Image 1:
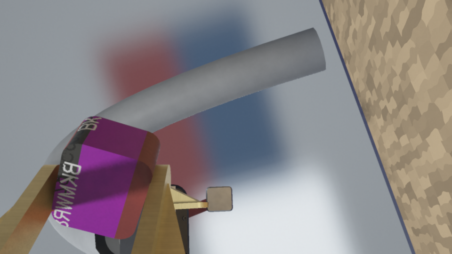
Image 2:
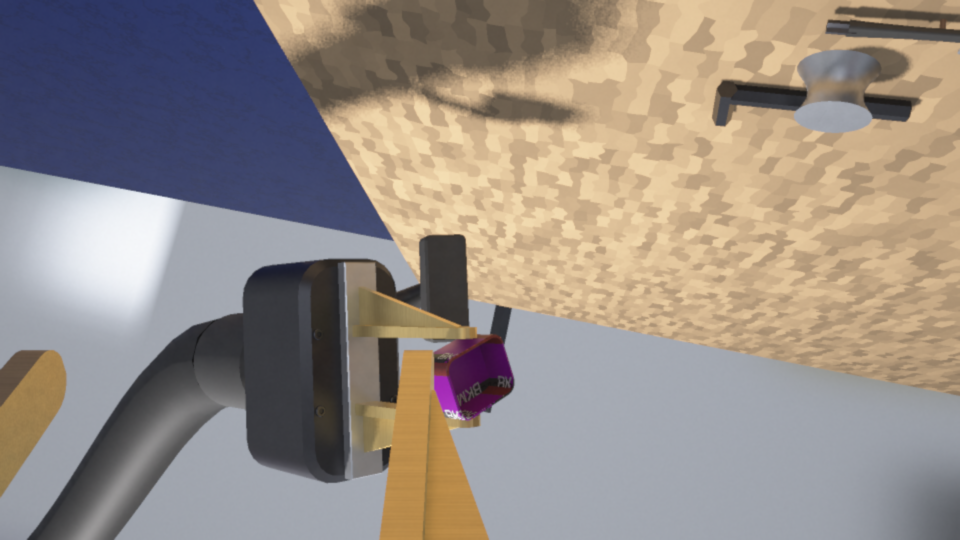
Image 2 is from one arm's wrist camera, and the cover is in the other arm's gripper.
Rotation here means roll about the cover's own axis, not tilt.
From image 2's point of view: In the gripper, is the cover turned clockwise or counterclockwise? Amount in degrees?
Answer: 20° counterclockwise

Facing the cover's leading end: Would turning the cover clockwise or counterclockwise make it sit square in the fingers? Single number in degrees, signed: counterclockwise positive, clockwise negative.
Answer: -20

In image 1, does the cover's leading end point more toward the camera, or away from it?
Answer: away

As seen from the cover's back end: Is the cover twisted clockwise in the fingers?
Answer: yes
